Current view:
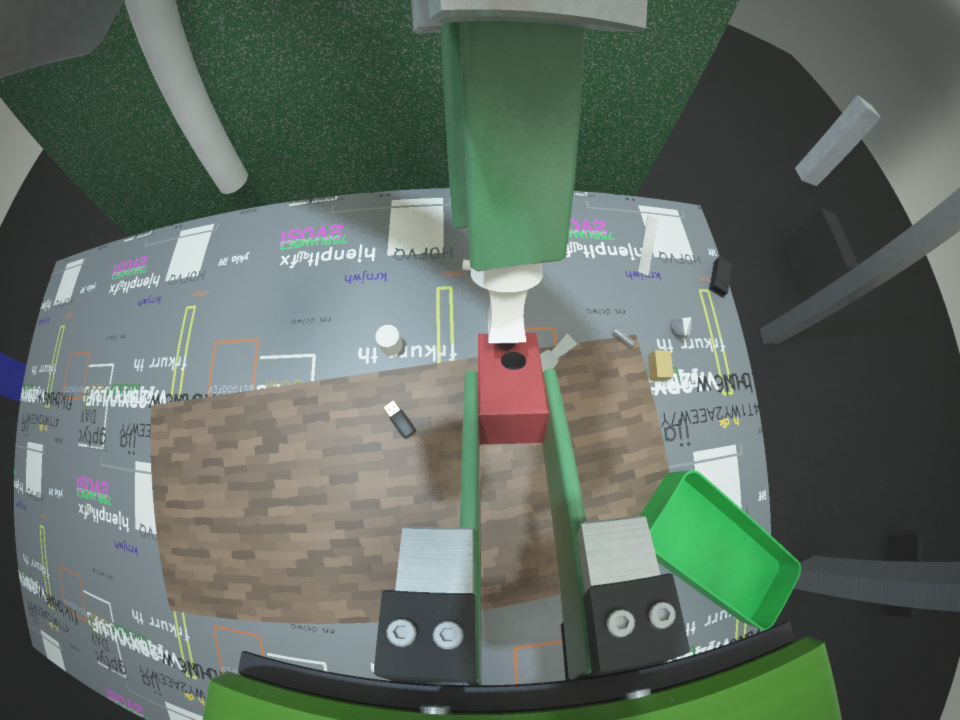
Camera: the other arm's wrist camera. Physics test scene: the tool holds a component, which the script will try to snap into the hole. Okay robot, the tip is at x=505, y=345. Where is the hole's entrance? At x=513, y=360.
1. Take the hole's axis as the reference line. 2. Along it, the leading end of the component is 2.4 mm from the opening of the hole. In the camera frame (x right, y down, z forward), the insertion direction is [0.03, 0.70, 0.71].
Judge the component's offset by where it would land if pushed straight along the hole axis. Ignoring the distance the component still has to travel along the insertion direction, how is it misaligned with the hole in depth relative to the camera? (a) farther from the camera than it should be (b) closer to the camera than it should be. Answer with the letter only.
a
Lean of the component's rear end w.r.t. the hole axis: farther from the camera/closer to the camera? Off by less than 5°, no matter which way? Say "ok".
ok
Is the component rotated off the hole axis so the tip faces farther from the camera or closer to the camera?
closer
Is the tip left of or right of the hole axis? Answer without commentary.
left
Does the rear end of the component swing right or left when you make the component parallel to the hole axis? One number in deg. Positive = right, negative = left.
+1
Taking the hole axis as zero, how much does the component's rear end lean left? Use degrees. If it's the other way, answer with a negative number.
+1
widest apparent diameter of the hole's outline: 25 px
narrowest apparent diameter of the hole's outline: 18 px
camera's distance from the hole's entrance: 12.0 cm
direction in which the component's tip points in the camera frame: [0.03, 0.72, 0.69]
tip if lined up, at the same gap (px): x=513, y=355
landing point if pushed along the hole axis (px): x=505, y=350
